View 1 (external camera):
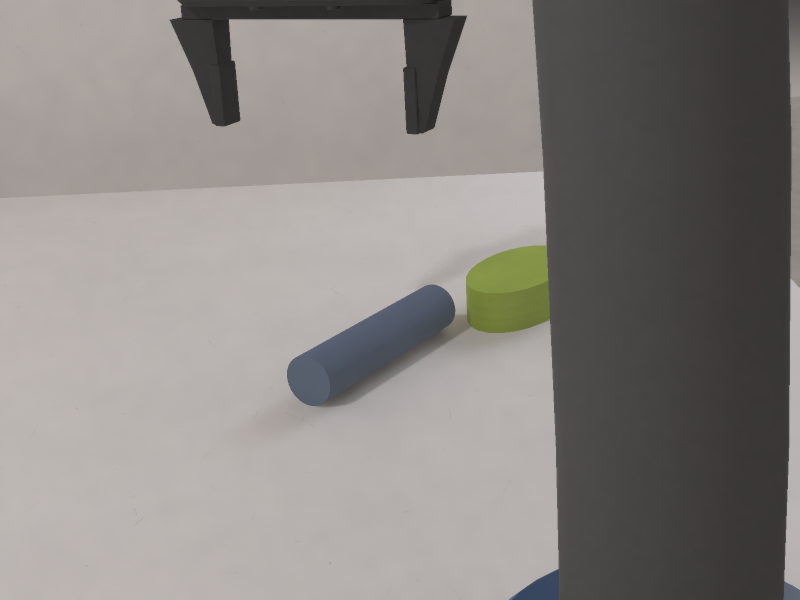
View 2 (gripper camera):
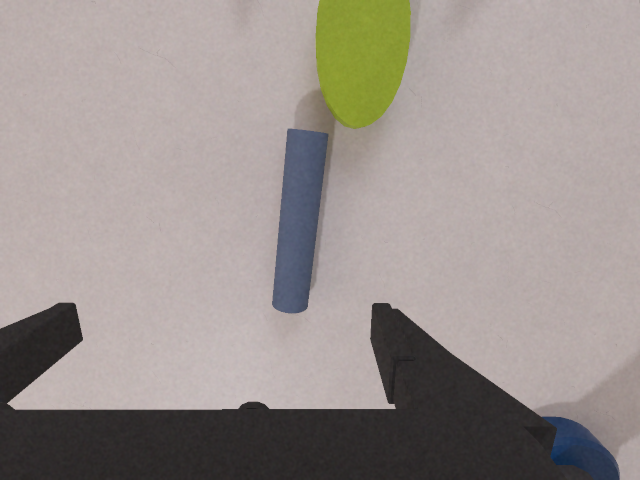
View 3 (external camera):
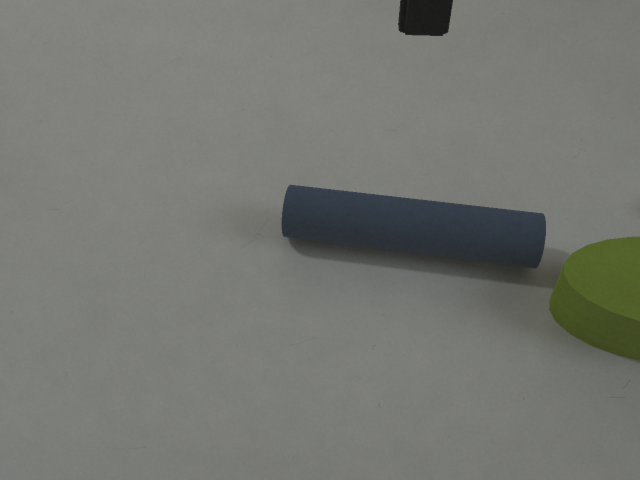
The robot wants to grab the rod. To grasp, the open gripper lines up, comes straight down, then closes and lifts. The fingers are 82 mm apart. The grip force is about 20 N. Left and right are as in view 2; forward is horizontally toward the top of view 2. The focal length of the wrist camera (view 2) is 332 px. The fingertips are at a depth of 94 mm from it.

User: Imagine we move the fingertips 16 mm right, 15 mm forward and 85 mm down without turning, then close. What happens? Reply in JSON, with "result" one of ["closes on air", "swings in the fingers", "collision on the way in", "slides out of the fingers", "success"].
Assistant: {"result": "slides out of the fingers"}

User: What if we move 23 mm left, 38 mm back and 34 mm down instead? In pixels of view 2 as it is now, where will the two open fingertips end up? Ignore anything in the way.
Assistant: (100, 361) and (299, 361)

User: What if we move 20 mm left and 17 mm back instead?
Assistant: (24, 373) and (302, 373)
